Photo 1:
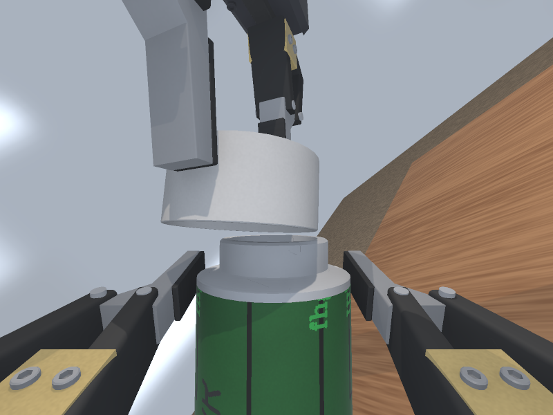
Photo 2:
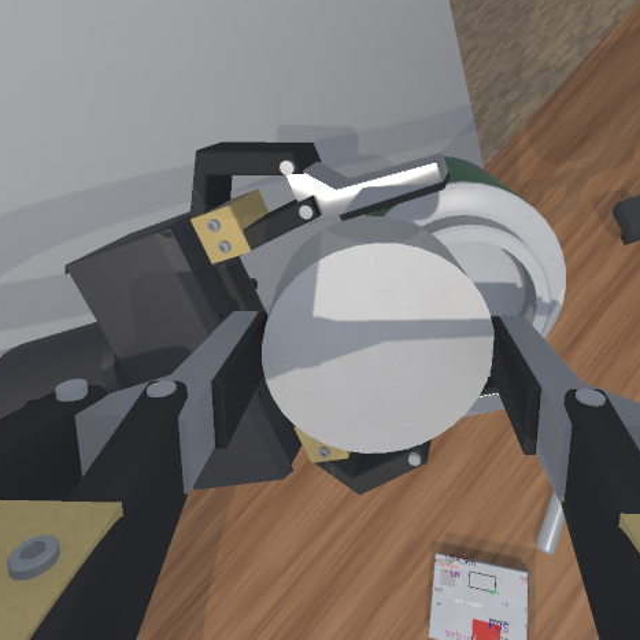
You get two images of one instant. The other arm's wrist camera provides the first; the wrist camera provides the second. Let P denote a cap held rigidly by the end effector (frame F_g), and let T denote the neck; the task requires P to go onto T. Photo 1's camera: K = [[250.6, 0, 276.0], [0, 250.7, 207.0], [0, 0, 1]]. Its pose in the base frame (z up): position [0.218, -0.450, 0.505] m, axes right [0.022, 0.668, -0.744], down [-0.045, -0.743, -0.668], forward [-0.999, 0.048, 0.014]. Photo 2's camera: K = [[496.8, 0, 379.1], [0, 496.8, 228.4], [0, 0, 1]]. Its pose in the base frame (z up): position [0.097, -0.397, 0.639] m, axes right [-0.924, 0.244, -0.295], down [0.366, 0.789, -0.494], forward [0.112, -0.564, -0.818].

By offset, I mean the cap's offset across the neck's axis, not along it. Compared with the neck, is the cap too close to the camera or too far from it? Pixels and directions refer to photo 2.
Too close
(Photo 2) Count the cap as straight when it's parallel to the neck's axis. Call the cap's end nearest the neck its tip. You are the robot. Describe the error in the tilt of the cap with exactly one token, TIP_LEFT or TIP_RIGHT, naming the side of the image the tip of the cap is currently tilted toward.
TIP_LEFT
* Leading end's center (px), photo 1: [242, 228]
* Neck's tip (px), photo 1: [273, 237]
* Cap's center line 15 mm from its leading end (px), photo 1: [244, 188]
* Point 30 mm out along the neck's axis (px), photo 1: [273, 175]
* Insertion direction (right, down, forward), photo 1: [0.00, 1.00, -0.05]
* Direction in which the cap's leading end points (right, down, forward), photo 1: [-0.04, 0.99, -0.14]
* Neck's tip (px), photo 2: [467, 306]
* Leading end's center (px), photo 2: [372, 309]
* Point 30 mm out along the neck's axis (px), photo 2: [486, 357]
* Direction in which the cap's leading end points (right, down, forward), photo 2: [-0.09, -0.26, 0.96]
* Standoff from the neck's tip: 5.6 mm
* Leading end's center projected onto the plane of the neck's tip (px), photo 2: [372, 302]
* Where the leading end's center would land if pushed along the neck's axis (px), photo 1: [242, 243]
